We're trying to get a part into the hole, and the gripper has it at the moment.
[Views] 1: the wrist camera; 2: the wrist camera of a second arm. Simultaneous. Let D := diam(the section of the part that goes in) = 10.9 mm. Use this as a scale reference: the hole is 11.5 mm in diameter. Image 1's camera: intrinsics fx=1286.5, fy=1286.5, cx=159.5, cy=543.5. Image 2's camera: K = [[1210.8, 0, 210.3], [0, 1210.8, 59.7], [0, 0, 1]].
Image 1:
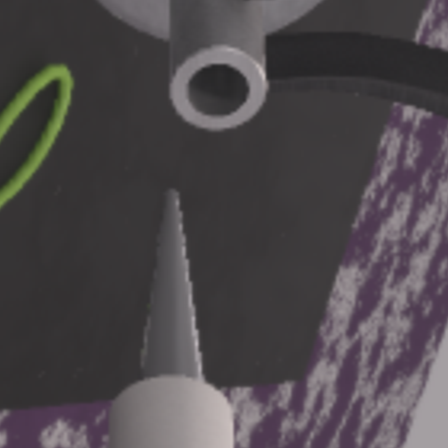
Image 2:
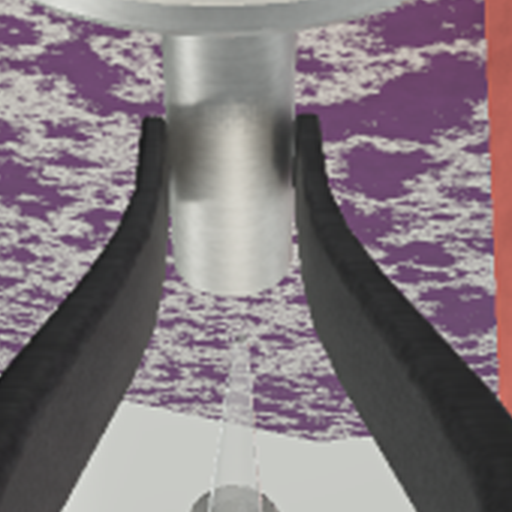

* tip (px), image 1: (171, 194)
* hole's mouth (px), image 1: (217, 90)
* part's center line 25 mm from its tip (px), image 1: (171, 296)
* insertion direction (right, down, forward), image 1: [0.01, -0.83, 0.56]
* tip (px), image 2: (240, 338)
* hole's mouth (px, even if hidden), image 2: (232, 256)
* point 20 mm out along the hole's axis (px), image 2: (234, 349)
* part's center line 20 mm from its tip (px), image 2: (238, 417)
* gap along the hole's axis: 26.6 mm
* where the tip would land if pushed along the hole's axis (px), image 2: (239, 218)
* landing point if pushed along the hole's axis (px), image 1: (171, 96)
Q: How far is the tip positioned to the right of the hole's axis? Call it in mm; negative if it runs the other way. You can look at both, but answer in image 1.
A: -8.5
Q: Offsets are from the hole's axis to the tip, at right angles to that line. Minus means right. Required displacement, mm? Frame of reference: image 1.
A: -8.5 mm
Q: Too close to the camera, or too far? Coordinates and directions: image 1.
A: Too far.
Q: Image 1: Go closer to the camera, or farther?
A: Closer.
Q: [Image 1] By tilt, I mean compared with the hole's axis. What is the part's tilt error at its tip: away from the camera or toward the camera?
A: The tip is off by 1.8° away from the camera.
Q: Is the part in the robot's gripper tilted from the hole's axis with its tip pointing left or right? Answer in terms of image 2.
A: right
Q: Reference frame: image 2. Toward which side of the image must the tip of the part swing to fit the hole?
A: Left
